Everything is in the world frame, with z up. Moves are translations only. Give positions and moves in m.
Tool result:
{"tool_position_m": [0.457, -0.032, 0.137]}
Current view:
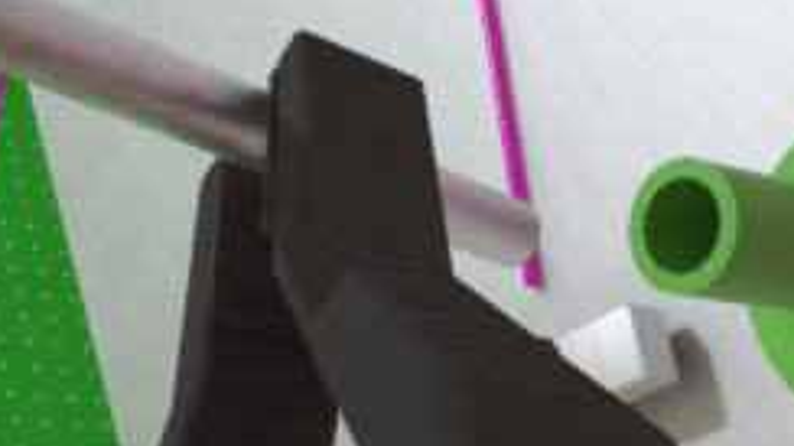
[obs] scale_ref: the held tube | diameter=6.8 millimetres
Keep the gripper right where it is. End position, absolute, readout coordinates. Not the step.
[0.457, -0.032, 0.137]
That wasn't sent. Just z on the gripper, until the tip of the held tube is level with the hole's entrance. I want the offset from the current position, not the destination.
[0.000, 0.000, -0.027]
